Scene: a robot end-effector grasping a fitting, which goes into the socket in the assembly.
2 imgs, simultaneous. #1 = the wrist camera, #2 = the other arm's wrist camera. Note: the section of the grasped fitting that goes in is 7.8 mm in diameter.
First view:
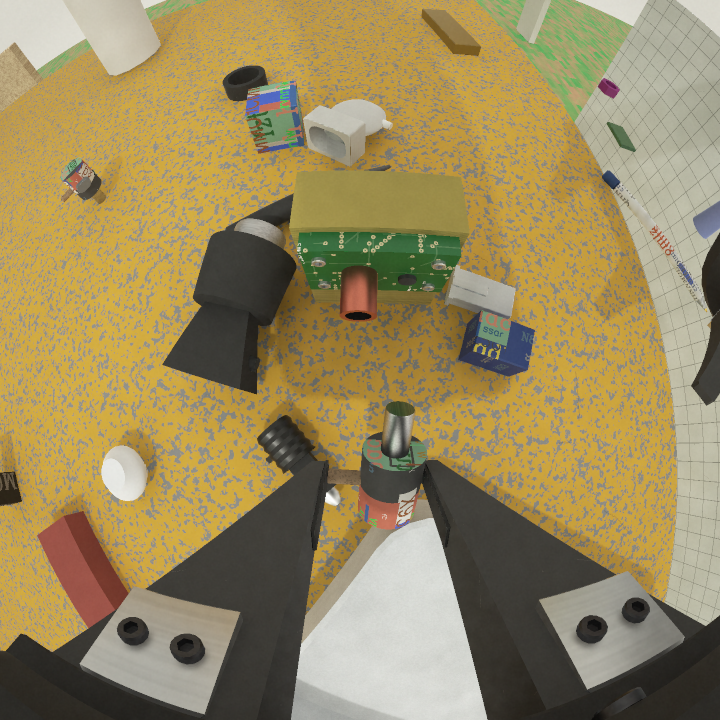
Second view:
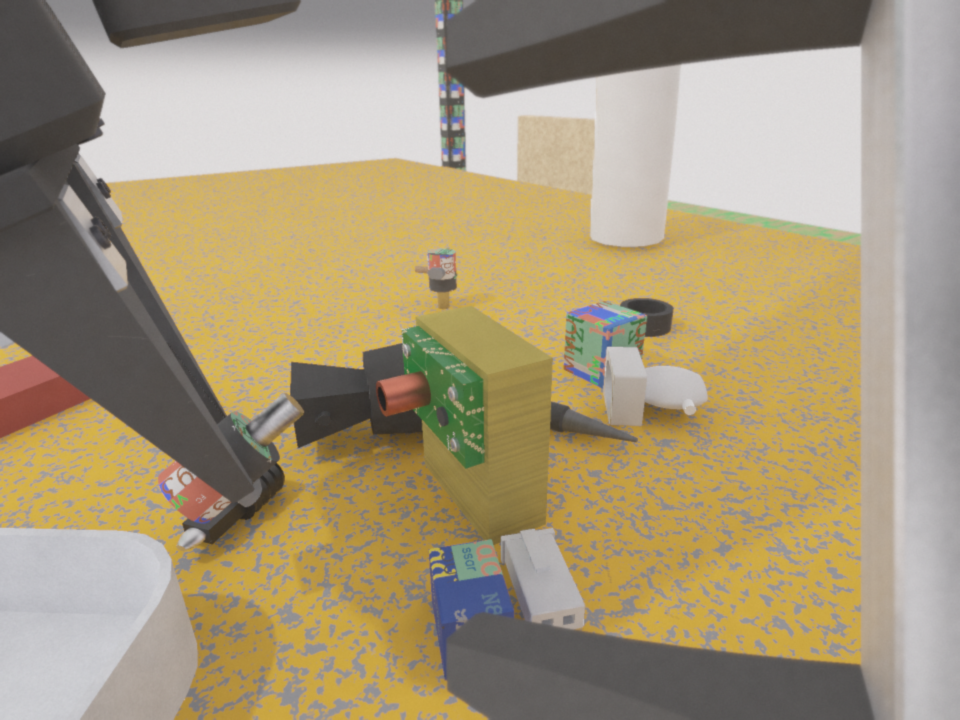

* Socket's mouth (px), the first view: (358, 316)
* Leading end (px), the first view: (400, 408)
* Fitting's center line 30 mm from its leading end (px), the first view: (388, 492)
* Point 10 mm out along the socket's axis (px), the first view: (357, 348)
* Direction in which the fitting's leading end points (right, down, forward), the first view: [0.05, -0.92, -0.39]
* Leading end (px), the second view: (294, 402)
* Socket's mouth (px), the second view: (382, 398)
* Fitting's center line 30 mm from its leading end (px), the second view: (206, 478)
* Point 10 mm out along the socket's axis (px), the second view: (350, 406)
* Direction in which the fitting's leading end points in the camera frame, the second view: [0.74, -0.66, 0.10]
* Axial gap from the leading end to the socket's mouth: 27.9 mm
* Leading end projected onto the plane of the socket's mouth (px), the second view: (392, 379)
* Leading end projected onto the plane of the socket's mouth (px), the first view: (400, 303)
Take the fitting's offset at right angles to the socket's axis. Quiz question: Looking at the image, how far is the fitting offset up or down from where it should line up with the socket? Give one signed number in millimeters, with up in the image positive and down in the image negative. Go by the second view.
+4.9 mm
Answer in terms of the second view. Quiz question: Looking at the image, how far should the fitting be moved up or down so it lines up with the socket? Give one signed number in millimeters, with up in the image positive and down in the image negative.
-4.9 mm
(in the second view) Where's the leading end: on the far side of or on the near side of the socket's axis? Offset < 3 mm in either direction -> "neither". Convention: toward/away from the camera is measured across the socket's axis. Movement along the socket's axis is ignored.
Near side
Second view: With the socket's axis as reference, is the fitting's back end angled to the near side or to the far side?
Far side
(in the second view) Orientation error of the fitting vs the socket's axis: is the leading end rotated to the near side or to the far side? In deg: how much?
Near side, 20 deg
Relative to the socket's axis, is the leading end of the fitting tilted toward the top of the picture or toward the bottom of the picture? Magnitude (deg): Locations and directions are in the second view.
Up, 28 deg
